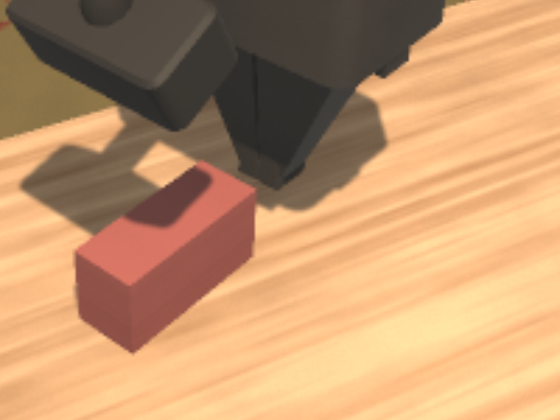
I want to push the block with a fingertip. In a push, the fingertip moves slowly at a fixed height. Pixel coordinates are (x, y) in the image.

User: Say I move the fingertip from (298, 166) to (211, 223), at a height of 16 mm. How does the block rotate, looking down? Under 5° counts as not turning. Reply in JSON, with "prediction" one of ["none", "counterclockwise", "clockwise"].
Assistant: {"prediction": "none"}
